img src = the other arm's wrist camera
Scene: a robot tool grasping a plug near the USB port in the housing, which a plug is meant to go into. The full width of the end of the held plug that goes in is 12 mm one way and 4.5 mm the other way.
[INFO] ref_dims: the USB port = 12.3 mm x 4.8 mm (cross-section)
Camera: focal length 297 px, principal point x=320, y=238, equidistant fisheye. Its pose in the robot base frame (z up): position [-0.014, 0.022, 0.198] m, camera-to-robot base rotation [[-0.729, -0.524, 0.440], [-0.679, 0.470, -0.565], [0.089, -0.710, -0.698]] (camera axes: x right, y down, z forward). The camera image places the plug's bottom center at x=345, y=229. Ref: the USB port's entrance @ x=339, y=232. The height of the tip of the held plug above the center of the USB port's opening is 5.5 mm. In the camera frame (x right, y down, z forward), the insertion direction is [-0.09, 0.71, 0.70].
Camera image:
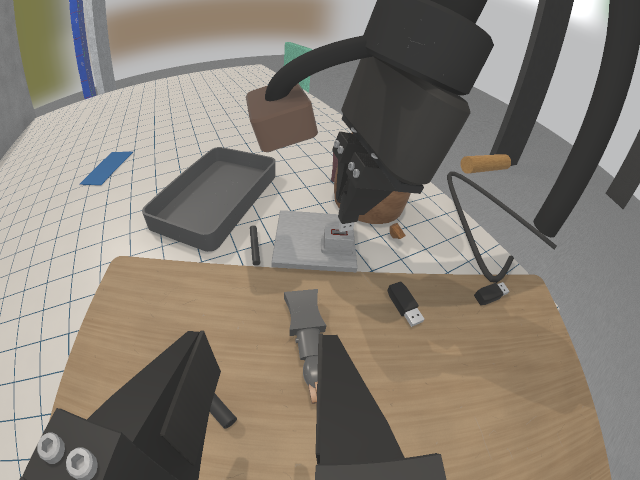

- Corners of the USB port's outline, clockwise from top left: x=332, y=229, x=346, y=230, x=346, y=234, x=332, y=233
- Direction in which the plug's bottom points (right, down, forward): [-0.09, 0.67, 0.74]
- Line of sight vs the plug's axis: 45°
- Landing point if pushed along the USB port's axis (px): x=344, y=233

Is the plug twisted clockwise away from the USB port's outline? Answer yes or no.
No

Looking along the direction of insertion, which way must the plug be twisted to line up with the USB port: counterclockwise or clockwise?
clockwise

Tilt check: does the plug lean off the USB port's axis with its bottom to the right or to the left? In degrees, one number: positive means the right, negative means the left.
-1

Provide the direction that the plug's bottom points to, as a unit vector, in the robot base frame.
[0.04, -0.04, -1.00]

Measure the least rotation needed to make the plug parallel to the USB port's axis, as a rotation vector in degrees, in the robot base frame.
[3, 2, 0]

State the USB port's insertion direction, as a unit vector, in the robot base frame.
[0.00, 0.00, -1.00]

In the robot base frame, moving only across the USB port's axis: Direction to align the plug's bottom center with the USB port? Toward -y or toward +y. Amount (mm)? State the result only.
2.0 mm +y

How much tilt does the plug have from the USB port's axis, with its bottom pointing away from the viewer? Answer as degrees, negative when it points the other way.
3
